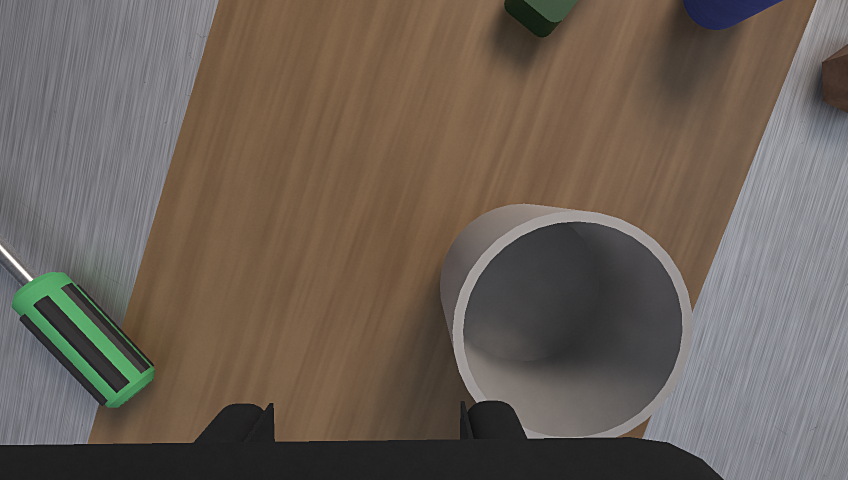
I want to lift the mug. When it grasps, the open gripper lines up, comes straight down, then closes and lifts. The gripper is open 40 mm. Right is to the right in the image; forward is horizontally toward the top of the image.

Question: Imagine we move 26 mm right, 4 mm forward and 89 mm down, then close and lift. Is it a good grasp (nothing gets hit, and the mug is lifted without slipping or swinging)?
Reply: Yes.

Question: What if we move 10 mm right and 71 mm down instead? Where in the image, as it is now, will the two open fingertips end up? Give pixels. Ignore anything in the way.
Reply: (355, 332) and (468, 331)
